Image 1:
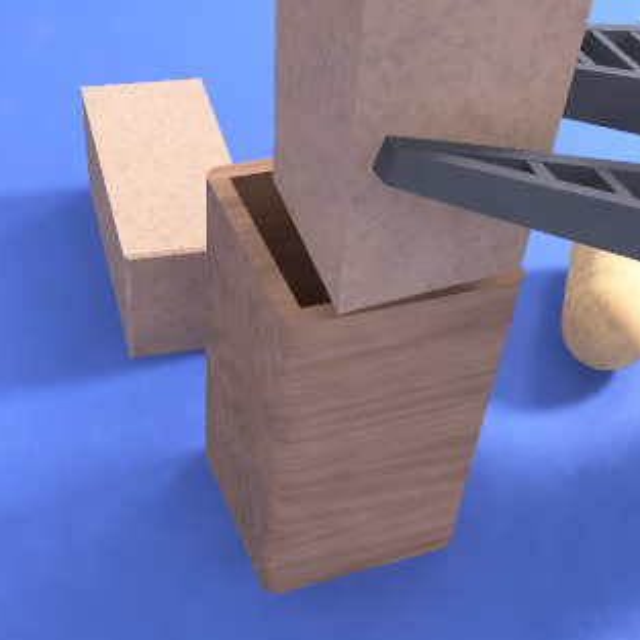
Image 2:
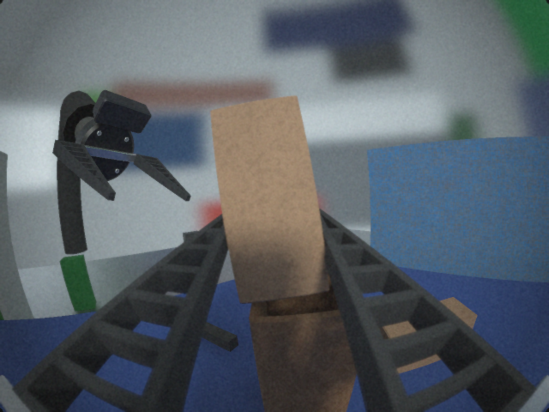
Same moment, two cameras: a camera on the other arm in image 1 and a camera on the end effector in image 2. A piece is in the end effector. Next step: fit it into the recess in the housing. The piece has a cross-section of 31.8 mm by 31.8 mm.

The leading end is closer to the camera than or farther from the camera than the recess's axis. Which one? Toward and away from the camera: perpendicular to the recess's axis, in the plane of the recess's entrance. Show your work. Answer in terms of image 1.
Image 1: leading end at (393, 227), recess at (361, 222)
Image 2: leading end at (283, 283), recess at (304, 291)
Let g be the gap along the axis, d the offset away from image 1's camera, and s the offset to the right in image 1
s ≈ 5.6 mm
In image 1 it looks -0.1 mm out along the axis: 0.8 g + 0.6 d - 0.01 s = -0.1
In image 2 it looks -8.4 mm across the axis (right is positive): 0.93 d - 0.36 s = -8.4
Solving: g = 5.1 mm, d = -6.9 mm
So: Closer

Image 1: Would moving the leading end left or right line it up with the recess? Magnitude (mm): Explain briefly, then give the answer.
Leading end at (393, 227), recess at (361, 222)
Gap along the axis ≈ 5.0 mm
Pushed straight in, it lands at (389, 251)
Its miss has a component of 32.2 px right
Scale that way ≈ 5.78 px/mm
Offset = 32.2 / 5.78 = 5.6 mm
So: 5.6 mm left

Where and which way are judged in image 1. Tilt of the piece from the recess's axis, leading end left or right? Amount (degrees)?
1° right

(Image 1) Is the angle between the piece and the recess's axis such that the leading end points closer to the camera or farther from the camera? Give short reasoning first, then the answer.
Leading end at (393, 227)
30 mm back along its center line: (413, 75)
If it were straight, that would be at (420, 61)
The difference has a component of 13.1 px closer to the camera
At about 3.57 px/mm, that's 13.1 / 3.57 = 3.7 mm
Its rear end leans asin(3.7 / 30) = 7° that way, so its leading end points farther from the camera
So: Farther
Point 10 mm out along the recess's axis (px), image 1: (367, 173)
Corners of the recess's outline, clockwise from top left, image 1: (229, 177), (413, 148), (500, 269), (300, 308)
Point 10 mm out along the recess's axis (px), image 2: (303, 270)
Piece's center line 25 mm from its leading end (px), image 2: (274, 225)
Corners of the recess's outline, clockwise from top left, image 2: (263, 277), (333, 271), (358, 306), (259, 316)
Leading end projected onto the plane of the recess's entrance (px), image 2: (284, 294)
